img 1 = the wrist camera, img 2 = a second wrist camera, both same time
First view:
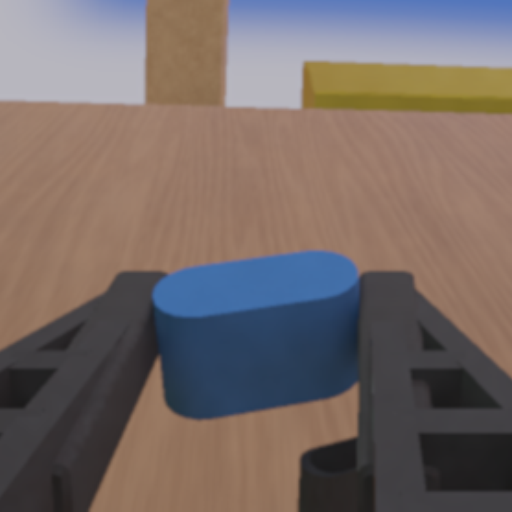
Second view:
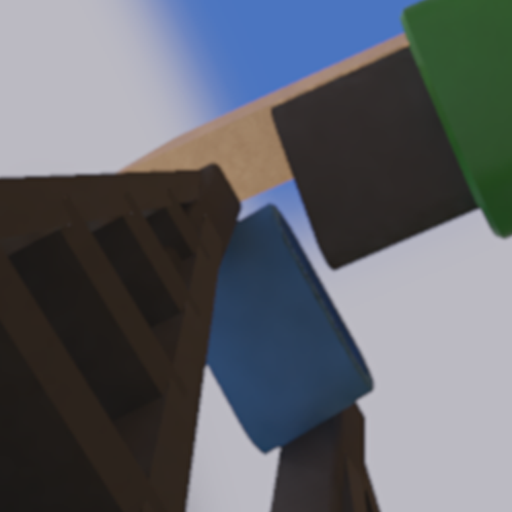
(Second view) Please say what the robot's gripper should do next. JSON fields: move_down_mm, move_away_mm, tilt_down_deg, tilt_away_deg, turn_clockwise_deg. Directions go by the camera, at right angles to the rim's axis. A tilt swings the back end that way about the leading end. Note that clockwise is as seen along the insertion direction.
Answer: {"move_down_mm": -9.9, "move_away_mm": -8.2, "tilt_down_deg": -7, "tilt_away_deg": 8, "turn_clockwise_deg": -16}

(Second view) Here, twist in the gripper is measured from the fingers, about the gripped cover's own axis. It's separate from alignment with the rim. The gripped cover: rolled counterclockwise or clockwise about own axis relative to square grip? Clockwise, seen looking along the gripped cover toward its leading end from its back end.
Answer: Counterclockwise
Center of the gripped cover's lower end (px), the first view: x=263, y=382
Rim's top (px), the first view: x=374, y=447
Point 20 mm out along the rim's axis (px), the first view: x=385, y=258
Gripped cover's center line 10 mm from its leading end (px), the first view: x=258, y=299
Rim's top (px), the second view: x=303, y=187
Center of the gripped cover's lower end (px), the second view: x=323, y=293
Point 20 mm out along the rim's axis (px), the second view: x=110, y=272
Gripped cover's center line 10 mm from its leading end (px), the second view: x=234, y=345
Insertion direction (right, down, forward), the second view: [0.91, -0.41, -0.11]
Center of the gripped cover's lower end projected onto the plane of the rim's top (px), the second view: x=360, y=278
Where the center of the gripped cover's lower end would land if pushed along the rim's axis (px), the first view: x=262, y=417
